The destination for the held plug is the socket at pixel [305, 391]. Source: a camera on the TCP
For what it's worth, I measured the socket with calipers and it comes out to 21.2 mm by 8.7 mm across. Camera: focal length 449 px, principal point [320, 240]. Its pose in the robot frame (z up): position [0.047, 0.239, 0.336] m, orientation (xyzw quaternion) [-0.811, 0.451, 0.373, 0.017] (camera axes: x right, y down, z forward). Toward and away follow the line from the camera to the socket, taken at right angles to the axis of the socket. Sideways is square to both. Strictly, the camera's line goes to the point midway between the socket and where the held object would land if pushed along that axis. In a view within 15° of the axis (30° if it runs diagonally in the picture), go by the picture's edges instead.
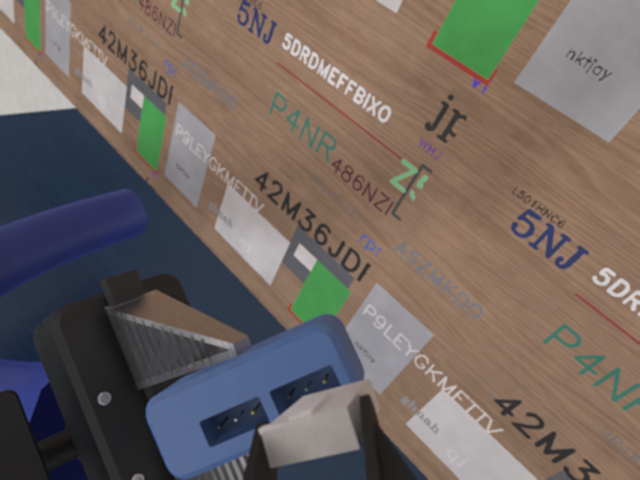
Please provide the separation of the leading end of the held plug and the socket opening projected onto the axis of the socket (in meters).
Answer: 0.011 m

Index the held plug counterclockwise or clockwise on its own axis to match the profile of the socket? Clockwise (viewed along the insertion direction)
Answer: counterclockwise

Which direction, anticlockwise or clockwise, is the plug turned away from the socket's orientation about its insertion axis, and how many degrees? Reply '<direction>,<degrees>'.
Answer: clockwise,5

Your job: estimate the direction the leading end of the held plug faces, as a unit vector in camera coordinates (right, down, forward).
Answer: [0.34, 0.01, 0.94]

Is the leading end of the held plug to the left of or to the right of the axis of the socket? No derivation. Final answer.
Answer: right

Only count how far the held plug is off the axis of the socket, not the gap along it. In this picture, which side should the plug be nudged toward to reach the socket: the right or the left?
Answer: It should be nudged toward the left.

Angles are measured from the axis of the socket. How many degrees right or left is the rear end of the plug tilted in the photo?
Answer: 11° left.

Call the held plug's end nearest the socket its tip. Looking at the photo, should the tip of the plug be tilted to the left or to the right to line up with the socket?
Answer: To the left.

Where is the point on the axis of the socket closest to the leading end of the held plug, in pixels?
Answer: [298, 404]

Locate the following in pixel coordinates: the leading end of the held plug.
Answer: [340, 402]

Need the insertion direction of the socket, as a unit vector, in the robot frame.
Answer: [-0.55, 0.26, -0.79]

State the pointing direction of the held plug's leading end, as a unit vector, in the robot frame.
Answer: [-0.46, 0.09, -0.89]

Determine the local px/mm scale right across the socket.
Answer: 3.3

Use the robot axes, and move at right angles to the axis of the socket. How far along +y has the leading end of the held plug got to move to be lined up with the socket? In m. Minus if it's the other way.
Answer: 0.008

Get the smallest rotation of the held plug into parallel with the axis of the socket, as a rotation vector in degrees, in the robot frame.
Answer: [9, 7, -4]

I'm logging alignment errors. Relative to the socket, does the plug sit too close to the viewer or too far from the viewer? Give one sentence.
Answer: It sits too close to the viewer.

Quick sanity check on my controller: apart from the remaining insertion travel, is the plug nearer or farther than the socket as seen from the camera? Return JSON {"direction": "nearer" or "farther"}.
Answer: {"direction": "nearer"}

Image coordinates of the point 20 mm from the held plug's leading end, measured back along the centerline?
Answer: [314, 431]

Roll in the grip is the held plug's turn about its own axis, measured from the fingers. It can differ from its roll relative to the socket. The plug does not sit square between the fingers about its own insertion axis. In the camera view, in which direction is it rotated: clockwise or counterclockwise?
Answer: Counterclockwise

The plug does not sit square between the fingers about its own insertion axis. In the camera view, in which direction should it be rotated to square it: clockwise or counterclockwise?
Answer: Clockwise

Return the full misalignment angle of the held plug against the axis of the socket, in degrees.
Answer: 12 deg
